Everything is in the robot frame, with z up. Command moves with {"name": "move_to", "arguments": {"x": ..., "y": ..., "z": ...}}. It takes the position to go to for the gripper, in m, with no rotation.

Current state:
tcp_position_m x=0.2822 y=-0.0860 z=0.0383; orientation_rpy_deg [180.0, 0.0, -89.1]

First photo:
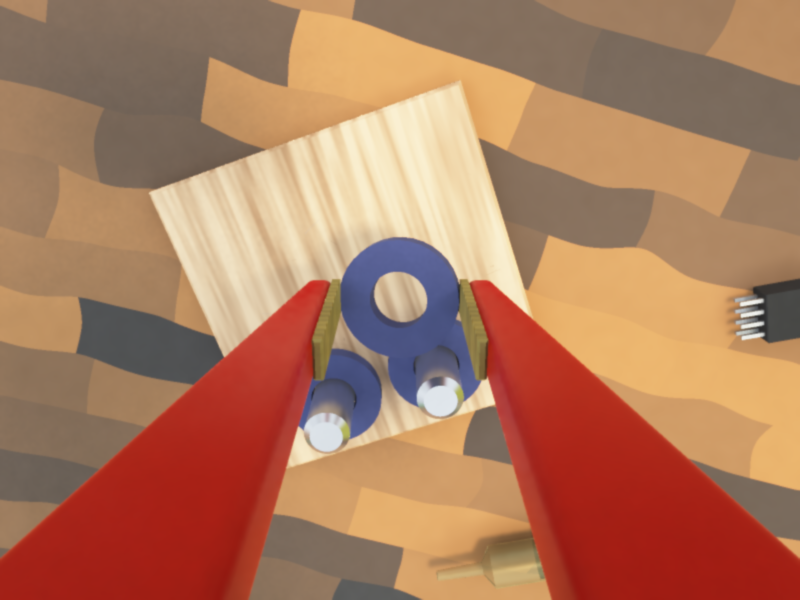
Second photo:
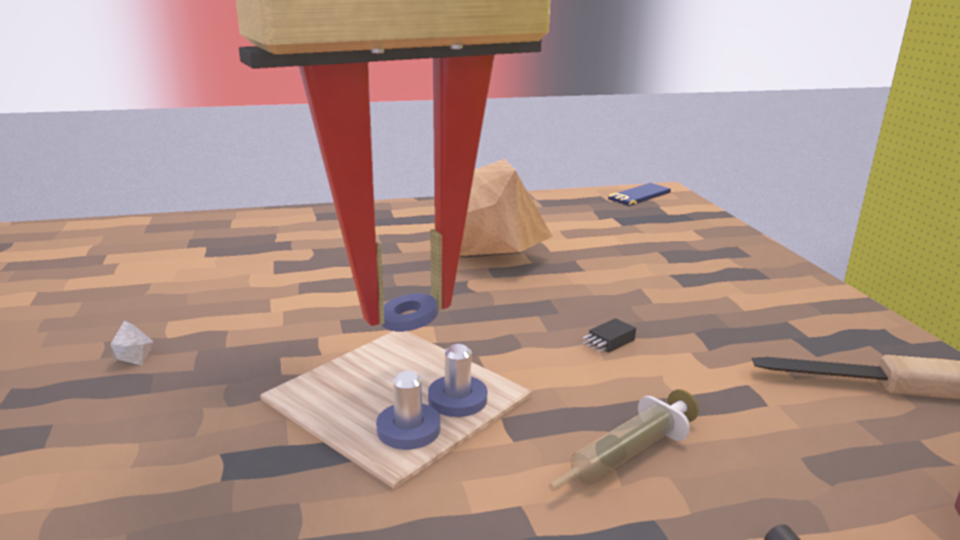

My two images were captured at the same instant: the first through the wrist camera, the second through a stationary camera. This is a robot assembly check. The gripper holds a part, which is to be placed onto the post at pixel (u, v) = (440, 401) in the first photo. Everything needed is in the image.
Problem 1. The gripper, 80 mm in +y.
{"name": "move_to", "arguments": {"x": 0.2822, "y": -0.0060, "z": 0.0383}}

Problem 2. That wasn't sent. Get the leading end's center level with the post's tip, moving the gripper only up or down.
{"name": "move_to", "arguments": {"x": 0.2822, "y": -0.0860, "z": 0.0336}}
